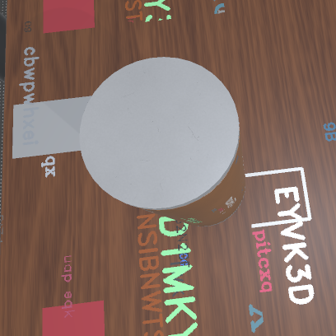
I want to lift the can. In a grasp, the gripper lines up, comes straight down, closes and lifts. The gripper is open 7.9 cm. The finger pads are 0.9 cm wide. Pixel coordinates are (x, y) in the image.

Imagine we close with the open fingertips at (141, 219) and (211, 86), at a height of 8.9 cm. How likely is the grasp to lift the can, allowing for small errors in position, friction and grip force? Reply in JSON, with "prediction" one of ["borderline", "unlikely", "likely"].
{"prediction": "likely"}
